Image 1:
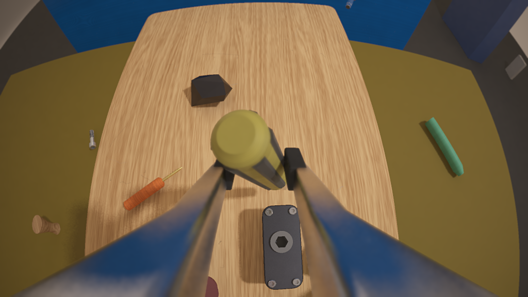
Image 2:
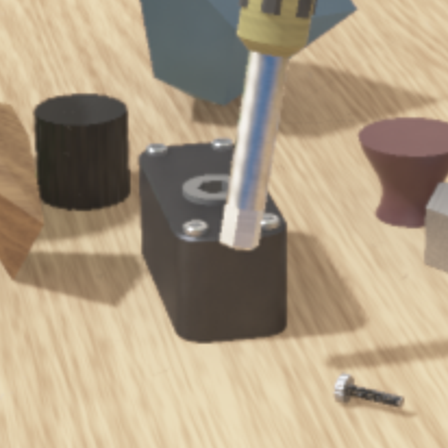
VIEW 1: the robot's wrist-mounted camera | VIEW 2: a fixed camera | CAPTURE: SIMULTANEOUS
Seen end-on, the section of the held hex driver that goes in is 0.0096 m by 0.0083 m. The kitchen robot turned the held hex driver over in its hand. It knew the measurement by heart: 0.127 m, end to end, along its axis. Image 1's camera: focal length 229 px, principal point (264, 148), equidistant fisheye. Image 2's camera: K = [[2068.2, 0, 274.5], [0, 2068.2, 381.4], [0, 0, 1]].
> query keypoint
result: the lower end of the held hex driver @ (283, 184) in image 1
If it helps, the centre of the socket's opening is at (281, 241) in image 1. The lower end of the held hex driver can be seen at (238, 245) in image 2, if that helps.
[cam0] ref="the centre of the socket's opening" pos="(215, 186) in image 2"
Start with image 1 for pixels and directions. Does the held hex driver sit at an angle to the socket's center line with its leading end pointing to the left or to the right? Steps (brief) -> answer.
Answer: Leading end at (283, 184)
50 mm back along its center line: (274, 176)
If it were straight, that would be at (290, 163)
The difference has a component of 16.3 px to the left
At about 1.7 px/mm, that's 16.3 / 1.7 = 9.6 mm
Its back end leans asin(9.6 / 50) = 11° that way, so its leading end points to the right
Answer: Right

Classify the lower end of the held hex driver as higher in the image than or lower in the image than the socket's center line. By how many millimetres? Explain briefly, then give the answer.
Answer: Leading end at (283, 184), socket at (281, 241)
Gap along the axis ≈ 2.5 mm
Pushed straight in, it lands at (282, 185)
Its miss has a component of 56.5 px toward the top of the picture
Scale that way ≈ 1.26 px/mm
Offset = 56.5 / 1.26 = 44.8 mm
Answer: Higher, 44.8 mm

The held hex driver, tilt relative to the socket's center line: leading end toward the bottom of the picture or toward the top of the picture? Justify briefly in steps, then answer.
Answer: Leading end at (283, 184)
50 mm back along its center line: (274, 176)
If it were straight, that would be at (290, 163)
The difference has a component of 11.6 px toward the bottom of the picture
At about 1.63 px/mm, that's 11.6 / 1.63 = 7.1 mm
Its back end leans asin(7.1 / 50) = 8° that way, so its leading end points toward the top of the picture
Answer: Up

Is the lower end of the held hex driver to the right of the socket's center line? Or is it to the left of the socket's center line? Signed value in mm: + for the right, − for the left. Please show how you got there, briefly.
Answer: Leading end at (283, 184), socket at (281, 241)
Gap along the axis ≈ 2.5 mm
Pushed straight in, it lands at (282, 185)
Its miss has a component of 2.1 px to the right
Scale that way ≈ 1.28 px/mm
Offset = 2.1 / 1.28 = 1.6 mm
Answer: 1.6

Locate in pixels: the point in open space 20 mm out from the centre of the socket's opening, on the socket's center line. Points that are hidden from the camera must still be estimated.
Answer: (284, 241)

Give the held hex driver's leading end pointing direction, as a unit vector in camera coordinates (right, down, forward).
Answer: [0.18, 0.26, 0.95]

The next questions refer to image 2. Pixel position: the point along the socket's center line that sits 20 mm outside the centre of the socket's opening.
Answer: (214, 114)

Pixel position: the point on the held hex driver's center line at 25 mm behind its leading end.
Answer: (255, 144)

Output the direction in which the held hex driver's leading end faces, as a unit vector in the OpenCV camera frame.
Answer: [-0.16, 0.94, 0.29]

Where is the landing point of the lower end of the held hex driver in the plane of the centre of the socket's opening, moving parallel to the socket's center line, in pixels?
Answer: (238, 255)

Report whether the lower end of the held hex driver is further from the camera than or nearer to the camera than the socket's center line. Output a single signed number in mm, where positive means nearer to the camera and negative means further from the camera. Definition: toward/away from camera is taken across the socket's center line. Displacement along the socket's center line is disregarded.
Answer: 44.6

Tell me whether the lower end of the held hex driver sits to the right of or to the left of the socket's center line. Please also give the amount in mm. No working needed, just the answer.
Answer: Right, 5.6 mm

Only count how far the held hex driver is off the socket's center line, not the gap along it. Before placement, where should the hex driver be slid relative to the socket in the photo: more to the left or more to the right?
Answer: It should be slid more to the left.
